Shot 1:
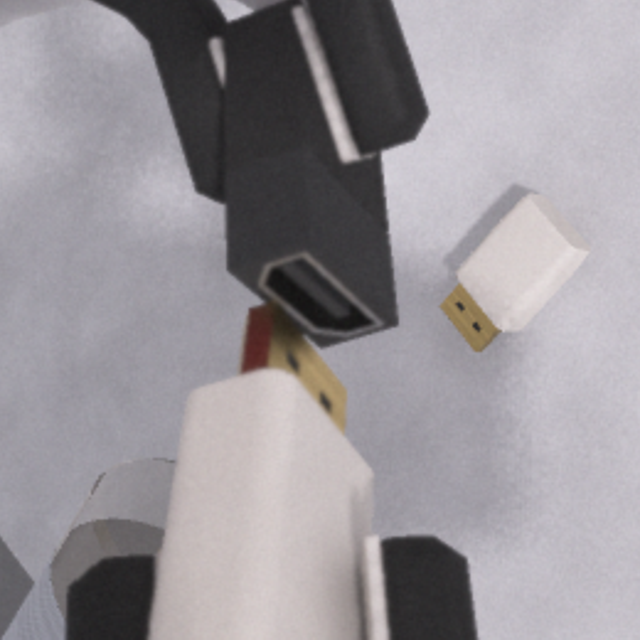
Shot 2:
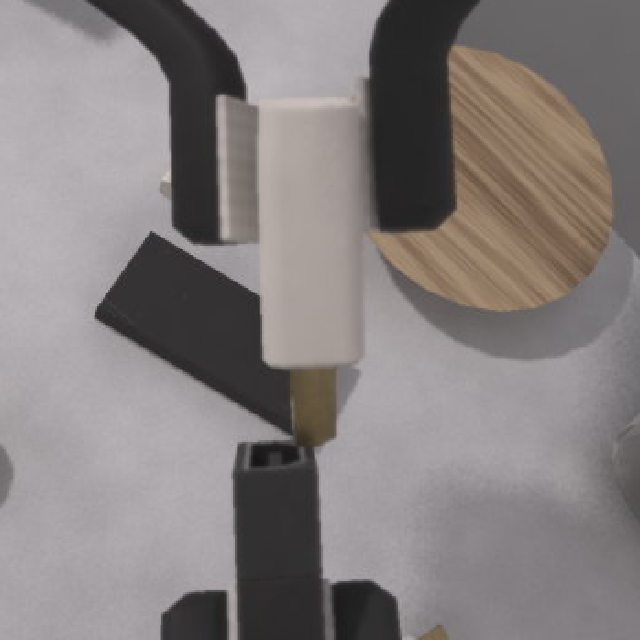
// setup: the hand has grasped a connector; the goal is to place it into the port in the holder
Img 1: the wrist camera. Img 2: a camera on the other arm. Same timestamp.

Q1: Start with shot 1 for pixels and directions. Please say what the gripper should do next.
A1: Swing the connector's back end 6° to the right and 12° away from the viewer, pivoting on its tip. Move the connector 2.6 mm to the right and 4.4 mm toward the viewer. Then slide it straight in.
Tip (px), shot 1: (290, 350)
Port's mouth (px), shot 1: (316, 299)
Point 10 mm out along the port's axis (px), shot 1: (322, 403)
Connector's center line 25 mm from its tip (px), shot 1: (266, 611)
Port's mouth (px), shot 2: (274, 454)
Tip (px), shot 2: (312, 422)
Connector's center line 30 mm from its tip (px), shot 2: (306, 147)
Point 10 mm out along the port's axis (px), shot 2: (271, 358)
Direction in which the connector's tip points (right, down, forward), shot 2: [0.02, 0.99, 0.15]
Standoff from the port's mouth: 2.7 mm
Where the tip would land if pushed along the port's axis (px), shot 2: (313, 447)
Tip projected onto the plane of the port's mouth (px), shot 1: (289, 324)
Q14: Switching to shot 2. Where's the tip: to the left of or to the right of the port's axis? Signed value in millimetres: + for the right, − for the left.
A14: 4.2
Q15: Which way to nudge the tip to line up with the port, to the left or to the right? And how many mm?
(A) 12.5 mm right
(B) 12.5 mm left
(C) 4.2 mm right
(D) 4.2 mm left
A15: D
